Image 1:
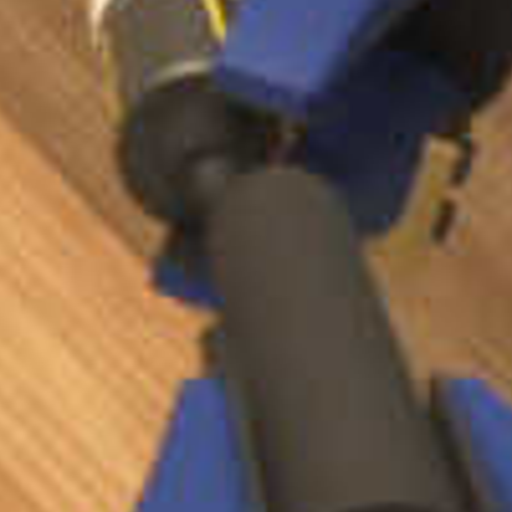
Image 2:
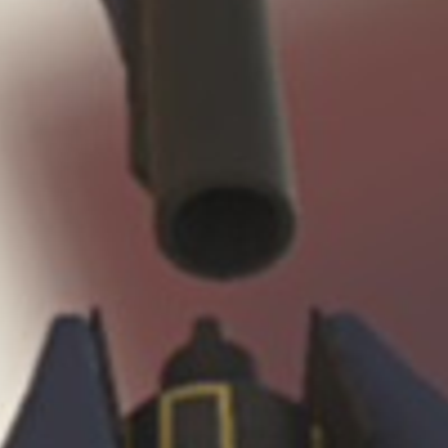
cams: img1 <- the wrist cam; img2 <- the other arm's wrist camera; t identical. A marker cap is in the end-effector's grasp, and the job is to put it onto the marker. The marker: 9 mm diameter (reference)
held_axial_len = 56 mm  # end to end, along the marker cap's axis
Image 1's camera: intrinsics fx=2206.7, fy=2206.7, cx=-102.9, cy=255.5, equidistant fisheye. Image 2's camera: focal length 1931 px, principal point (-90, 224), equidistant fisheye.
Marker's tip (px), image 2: (207, 327)
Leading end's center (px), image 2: (226, 229)
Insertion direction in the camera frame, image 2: [-0.07, 0.64, -0.76]
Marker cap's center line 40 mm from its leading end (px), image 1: (346, 462)
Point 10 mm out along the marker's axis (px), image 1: (229, 250)
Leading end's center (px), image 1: (278, 233)
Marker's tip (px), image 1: (218, 205)
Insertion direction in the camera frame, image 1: [0.04, -0.39, 0.92]
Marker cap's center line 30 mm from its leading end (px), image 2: (207, 25)
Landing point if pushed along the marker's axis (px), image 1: (268, 199)
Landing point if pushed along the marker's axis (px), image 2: (231, 291)
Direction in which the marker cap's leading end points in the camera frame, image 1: [0.04, -0.39, 0.92]
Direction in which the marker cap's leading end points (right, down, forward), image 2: [-0.07, 0.64, -0.76]
